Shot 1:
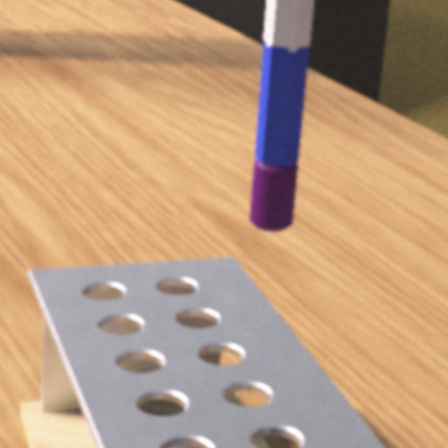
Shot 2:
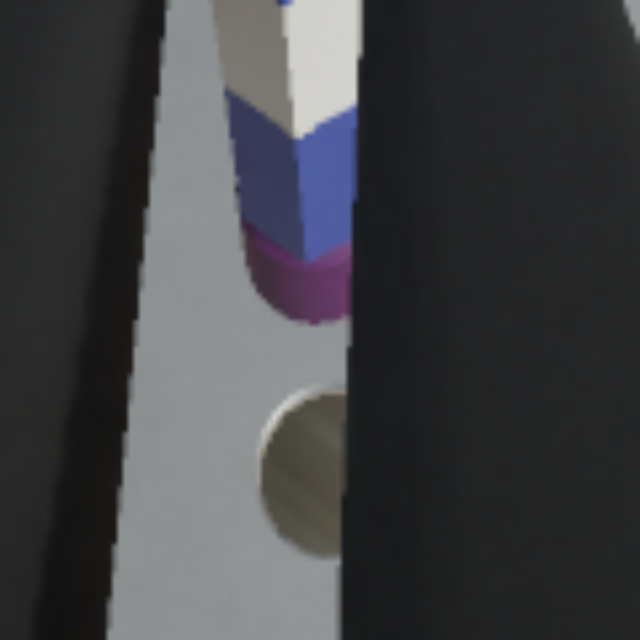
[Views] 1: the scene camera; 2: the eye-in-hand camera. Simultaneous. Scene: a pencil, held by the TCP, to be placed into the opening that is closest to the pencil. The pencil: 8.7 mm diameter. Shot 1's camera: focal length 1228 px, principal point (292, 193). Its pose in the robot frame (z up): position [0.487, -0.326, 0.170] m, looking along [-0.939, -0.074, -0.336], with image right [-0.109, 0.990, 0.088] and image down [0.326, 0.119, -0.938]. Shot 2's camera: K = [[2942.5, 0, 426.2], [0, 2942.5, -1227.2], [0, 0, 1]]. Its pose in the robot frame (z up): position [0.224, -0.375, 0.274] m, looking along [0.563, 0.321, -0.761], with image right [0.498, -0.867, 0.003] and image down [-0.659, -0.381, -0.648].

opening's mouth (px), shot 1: (247, 394)
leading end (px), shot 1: (270, 225)
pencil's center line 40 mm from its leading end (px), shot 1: (288, 26)
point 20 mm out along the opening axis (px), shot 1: (254, 308)
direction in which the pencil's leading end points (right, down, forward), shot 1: [-0.09, 0.93, 0.35]
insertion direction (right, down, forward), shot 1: [-0.09, 0.94, 0.34]
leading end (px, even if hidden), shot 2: (317, 248)
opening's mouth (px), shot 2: (332, 469)
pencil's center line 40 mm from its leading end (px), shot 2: (300, 24)
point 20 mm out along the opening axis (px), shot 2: (325, 404)
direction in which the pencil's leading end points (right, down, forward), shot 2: [-0.01, 0.66, 0.75]
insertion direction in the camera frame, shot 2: [0.00, 0.65, 0.76]
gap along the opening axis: 40.0 mm
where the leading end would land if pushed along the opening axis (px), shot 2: (332, 400)
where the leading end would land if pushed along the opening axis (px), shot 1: (255, 403)
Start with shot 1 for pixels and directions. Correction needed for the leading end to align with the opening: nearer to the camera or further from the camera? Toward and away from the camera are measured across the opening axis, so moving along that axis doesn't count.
further
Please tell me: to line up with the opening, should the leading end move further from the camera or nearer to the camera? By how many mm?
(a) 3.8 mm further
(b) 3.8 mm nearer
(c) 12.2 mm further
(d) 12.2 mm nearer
a
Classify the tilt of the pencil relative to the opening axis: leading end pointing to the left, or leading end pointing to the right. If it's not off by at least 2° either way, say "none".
none
